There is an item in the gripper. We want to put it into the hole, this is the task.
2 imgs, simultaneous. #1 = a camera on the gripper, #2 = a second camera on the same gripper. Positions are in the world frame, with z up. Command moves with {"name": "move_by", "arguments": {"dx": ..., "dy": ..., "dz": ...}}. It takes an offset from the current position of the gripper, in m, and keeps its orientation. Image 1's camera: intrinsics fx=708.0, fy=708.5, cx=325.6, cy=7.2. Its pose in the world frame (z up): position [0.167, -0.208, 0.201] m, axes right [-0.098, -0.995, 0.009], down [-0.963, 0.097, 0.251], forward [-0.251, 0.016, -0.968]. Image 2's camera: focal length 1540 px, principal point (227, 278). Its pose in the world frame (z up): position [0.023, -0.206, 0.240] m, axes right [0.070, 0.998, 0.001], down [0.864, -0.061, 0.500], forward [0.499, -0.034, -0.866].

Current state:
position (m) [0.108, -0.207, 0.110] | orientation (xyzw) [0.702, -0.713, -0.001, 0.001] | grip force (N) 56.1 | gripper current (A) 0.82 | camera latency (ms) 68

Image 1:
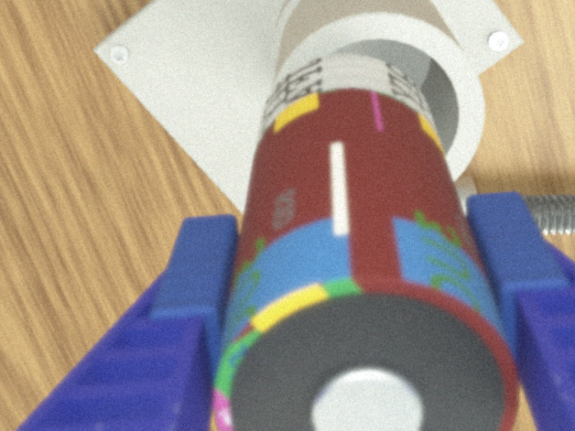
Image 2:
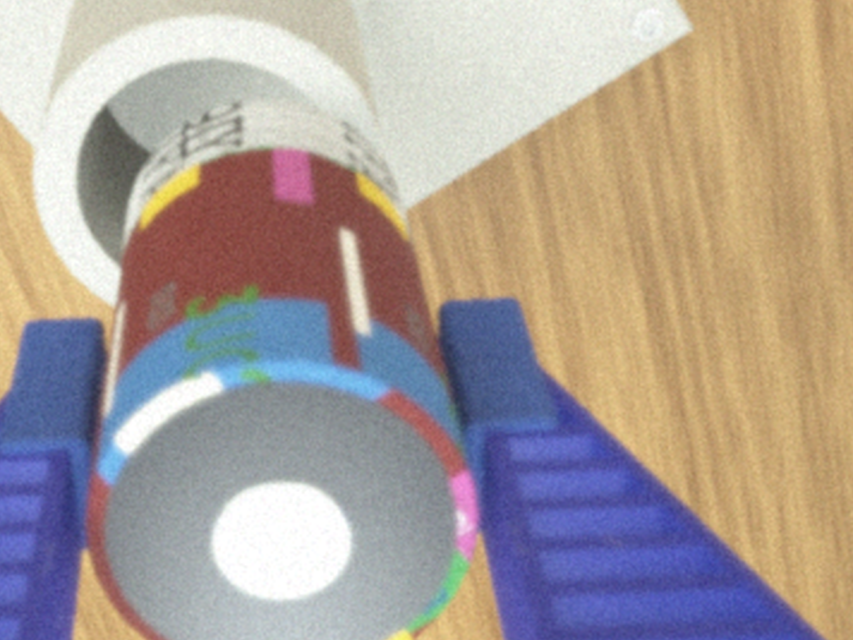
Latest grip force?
56.1 N
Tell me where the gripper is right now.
[0.108, -0.207, 0.110]
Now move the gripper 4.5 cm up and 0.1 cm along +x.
{"name": "move_by", "arguments": {"dx": 0.001, "dy": 0.000, "dz": 0.045}}
